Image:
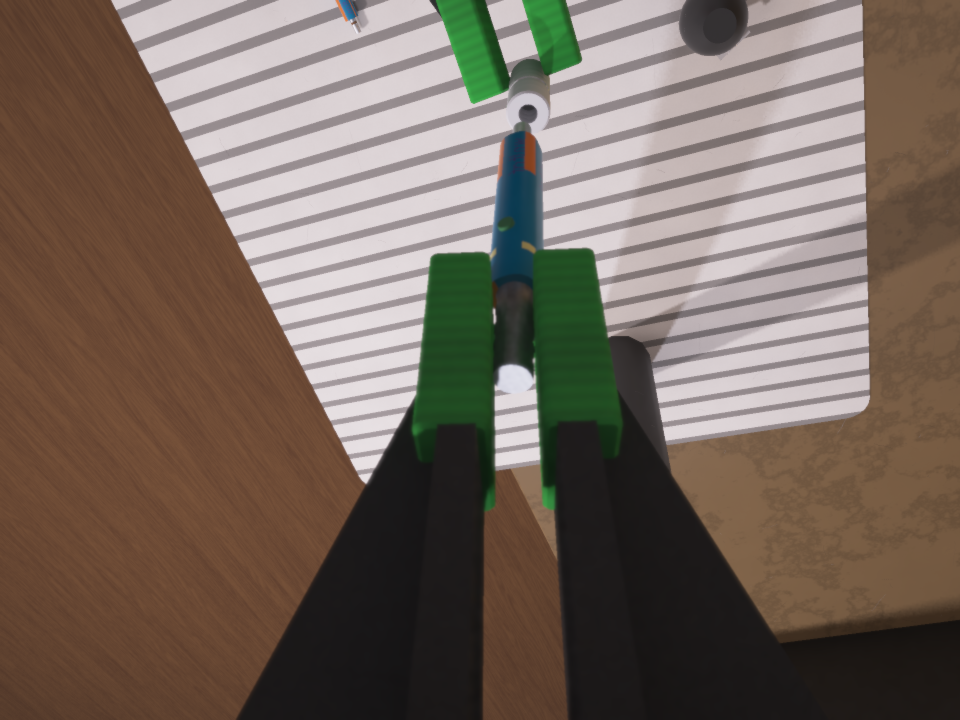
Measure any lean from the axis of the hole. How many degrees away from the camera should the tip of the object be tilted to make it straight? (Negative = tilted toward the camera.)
8.0°
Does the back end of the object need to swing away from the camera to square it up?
No
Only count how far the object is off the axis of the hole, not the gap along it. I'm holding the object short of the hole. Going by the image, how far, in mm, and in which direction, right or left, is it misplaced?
1.0 mm, left
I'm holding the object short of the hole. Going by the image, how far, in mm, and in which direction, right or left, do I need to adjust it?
1.0 mm, right
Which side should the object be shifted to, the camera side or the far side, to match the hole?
The far side, 2.2 mm.
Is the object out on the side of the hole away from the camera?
No
